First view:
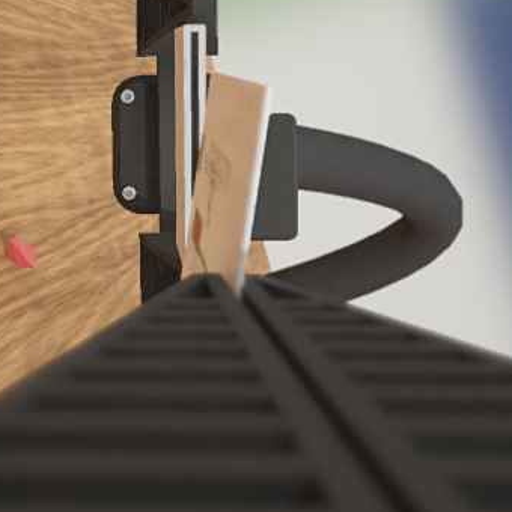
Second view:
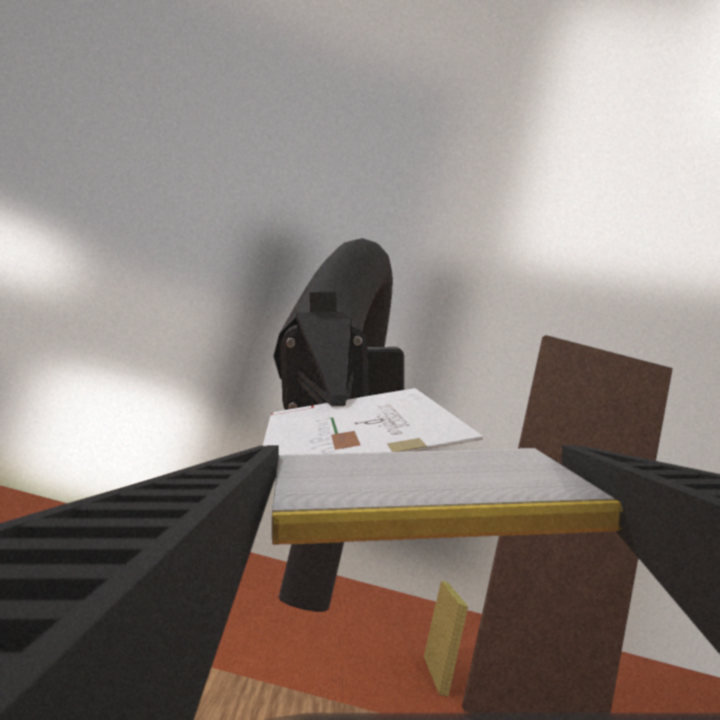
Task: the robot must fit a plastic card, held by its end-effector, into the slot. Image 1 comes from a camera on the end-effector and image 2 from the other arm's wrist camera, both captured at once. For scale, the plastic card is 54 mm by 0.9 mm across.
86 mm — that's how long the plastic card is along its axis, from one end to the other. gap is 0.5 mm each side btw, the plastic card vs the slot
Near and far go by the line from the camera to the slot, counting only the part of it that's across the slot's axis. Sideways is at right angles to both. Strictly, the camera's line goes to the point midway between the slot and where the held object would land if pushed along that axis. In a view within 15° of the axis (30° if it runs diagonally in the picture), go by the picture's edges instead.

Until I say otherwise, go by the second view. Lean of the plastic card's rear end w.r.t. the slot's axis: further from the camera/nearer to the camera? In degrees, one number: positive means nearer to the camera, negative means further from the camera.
-1
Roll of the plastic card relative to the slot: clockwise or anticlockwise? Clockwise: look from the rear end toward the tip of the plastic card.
Clockwise
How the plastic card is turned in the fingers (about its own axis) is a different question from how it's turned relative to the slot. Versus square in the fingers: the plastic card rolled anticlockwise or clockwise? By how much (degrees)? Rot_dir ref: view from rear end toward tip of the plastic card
7° clockwise
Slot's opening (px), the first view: (195, 153)
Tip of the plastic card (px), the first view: (195, 192)
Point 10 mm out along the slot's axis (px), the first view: (198, 158)
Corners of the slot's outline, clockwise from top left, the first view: (190, 33), (198, 33), (200, 270), (192, 270)
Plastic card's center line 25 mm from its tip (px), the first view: (203, 211)
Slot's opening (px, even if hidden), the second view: (409, 462)
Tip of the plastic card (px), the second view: (371, 457)
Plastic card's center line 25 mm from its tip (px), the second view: (360, 435)
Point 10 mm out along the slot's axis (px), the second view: (402, 451)
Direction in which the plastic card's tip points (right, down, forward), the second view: [0.10, 0.09, -0.99]
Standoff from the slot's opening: 6.7 mm
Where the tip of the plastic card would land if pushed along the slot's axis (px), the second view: (374, 465)
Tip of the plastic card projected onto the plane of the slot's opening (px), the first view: (193, 187)
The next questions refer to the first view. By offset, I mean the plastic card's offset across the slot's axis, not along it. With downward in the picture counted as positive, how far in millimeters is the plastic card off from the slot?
+7.9 mm
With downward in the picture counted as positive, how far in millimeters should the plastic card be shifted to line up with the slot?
-7.9 mm
